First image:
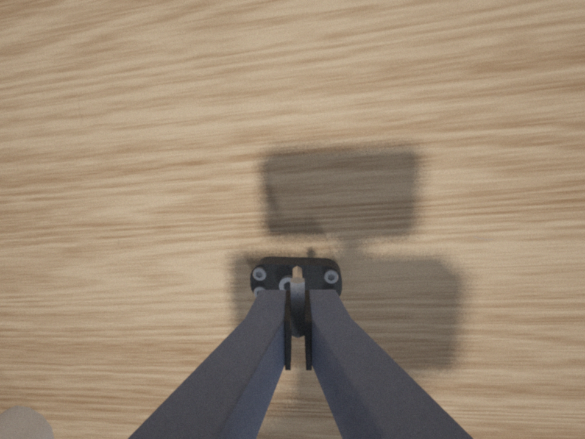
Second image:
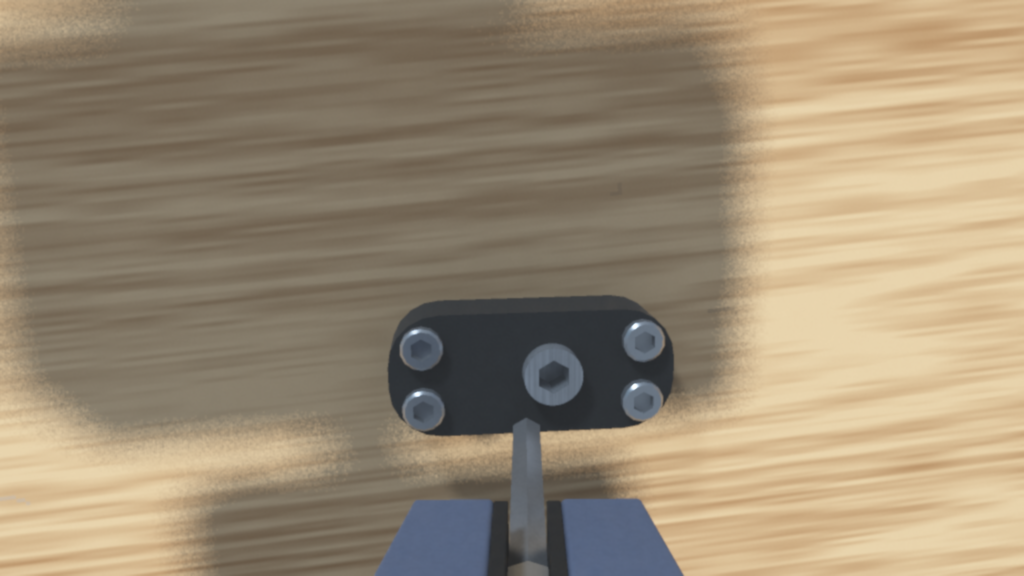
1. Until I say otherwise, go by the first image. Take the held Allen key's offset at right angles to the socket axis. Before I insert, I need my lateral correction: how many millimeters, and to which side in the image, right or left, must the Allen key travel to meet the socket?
2 mm, left
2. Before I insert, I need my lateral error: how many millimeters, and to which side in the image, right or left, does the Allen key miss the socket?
2 mm, right
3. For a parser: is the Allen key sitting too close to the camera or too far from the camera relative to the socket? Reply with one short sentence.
It is too close to the camera.
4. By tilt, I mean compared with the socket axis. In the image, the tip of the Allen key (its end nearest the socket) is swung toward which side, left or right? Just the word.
left
